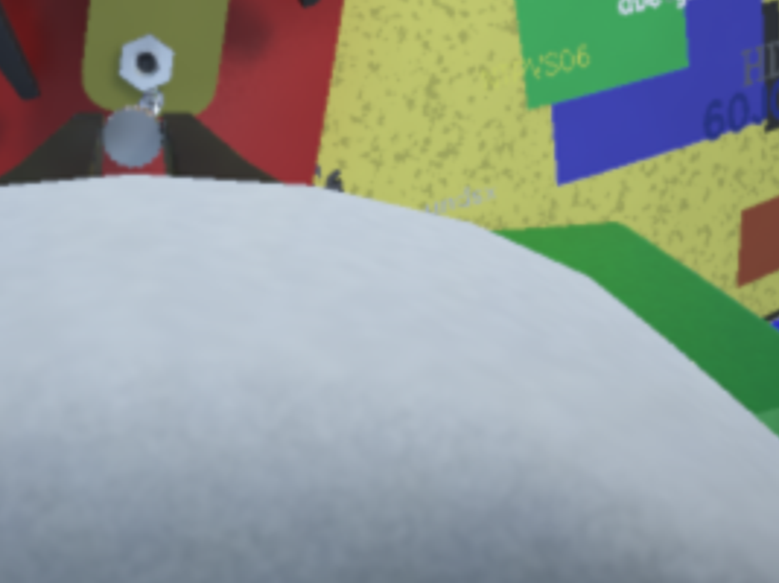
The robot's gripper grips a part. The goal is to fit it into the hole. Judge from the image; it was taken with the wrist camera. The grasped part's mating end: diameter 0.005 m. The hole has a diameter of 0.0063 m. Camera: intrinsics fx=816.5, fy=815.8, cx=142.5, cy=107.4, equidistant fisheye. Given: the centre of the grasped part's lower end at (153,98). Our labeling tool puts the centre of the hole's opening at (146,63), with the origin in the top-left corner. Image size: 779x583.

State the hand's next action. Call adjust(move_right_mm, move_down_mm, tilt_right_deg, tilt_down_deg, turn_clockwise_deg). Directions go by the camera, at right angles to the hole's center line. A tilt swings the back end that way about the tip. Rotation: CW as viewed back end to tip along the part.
adjust(-0.8, -0.3, 9, 0, 0)

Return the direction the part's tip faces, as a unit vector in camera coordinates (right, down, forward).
[0.13, -0.24, 0.96]

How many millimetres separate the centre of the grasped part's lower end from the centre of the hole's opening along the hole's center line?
Hard to tell from nearly end-on: roughly 34 to 58 mm. A look from the side would settle it.

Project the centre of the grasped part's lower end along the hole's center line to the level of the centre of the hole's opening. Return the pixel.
(149,64)

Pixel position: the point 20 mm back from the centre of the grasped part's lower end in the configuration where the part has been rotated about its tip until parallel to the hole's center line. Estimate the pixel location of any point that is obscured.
(156,119)
